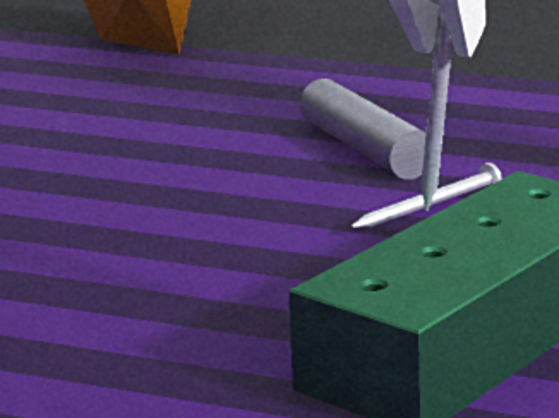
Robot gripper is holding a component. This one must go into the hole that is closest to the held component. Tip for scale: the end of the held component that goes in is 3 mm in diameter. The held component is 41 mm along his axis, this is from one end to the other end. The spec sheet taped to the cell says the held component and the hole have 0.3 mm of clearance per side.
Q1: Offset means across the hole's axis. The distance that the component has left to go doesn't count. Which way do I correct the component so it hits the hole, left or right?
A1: right

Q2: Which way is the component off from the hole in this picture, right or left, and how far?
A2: Left, 1 mm

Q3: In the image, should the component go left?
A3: No

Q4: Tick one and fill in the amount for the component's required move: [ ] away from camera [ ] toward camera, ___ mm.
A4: Away from camera, 3 mm

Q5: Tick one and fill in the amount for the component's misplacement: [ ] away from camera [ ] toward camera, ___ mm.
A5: Toward camera, 3 mm

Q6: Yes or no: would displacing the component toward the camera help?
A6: No

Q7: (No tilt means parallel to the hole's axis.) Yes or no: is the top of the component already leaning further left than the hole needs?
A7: no

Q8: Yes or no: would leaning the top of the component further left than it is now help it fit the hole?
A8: yes

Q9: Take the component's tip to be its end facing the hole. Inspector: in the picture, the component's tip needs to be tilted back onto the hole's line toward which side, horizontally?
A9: Right

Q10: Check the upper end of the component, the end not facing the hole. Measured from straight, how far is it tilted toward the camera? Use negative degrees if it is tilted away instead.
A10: 2°
